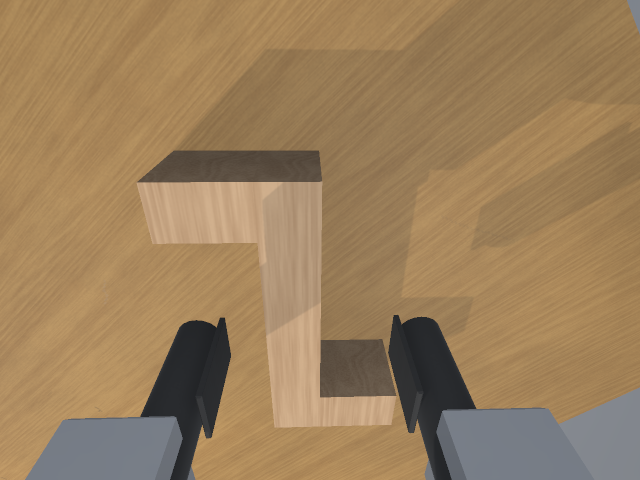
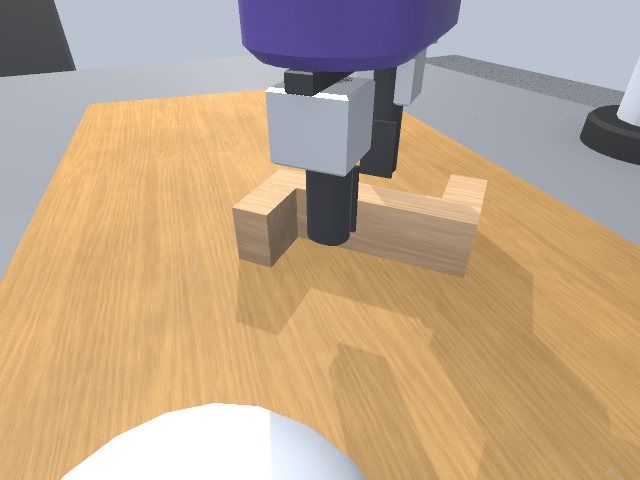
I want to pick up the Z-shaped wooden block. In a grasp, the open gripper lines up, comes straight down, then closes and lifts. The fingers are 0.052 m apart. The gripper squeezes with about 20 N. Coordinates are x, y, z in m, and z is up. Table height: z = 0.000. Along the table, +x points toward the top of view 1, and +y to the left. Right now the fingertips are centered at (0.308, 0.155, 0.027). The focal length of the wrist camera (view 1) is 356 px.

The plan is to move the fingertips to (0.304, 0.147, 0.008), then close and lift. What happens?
It's held firmly, and lifts cleanly.

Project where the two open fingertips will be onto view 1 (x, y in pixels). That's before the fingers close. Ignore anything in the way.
(260, 308) and (399, 306)

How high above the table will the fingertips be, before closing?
0.008 m
